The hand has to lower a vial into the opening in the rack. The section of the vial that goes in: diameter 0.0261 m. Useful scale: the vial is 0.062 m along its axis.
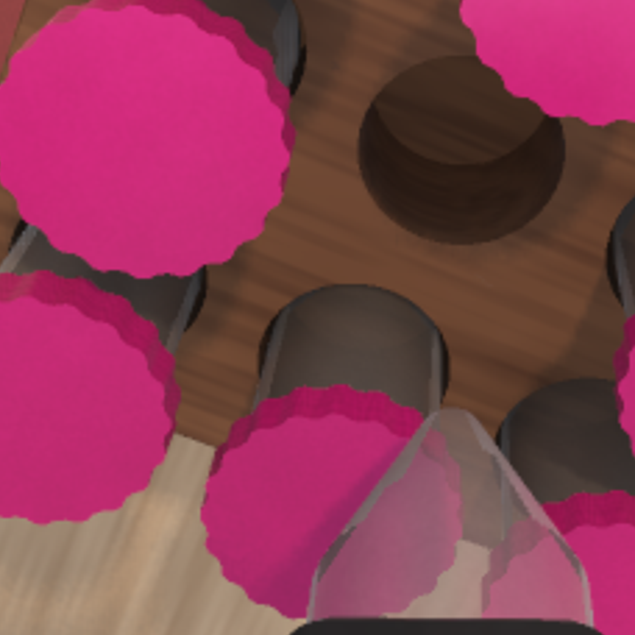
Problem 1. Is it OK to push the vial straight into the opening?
Not yet. Tilt the vial's rear end 6° towards the camera, pivoting on its leading end. Move the vial 12.5 mm towards the camera. Then push it straight in.
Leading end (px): (451,431)
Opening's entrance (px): (461,152)
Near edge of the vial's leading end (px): (451,407)
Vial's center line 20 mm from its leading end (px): (450,574)
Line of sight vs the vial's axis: 42°
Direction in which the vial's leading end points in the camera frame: [0.00, -0.48, 0.88]
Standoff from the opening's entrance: 46.5 mm
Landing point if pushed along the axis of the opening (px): (455,233)
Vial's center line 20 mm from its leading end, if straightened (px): (449,558)
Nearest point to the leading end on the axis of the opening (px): (459,332)
